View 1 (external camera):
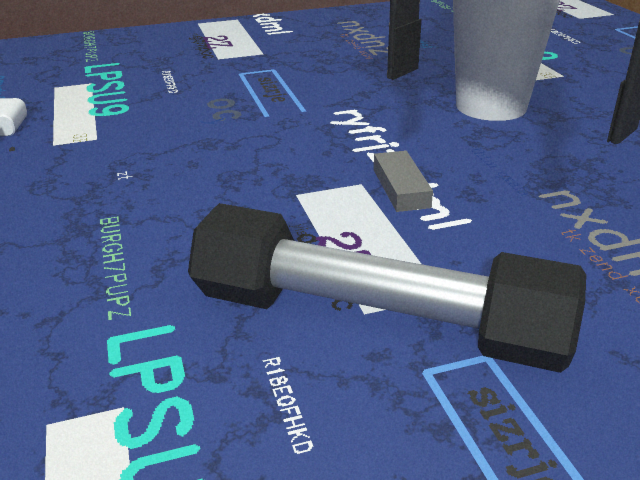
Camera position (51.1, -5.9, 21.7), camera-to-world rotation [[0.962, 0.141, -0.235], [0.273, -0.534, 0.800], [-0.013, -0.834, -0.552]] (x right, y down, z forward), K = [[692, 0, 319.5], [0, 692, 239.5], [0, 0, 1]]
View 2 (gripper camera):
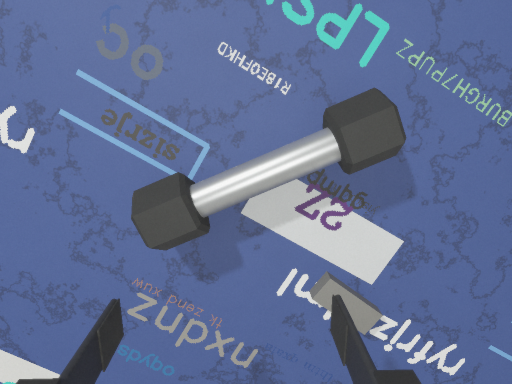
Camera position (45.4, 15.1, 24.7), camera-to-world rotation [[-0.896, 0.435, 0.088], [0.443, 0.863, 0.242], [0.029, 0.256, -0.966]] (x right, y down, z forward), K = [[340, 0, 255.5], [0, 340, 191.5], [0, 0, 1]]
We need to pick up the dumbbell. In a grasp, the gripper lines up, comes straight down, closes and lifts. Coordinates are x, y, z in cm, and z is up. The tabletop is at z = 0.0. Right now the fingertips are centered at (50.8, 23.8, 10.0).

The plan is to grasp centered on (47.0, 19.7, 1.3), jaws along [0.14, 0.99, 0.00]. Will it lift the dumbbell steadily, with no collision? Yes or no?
Yes
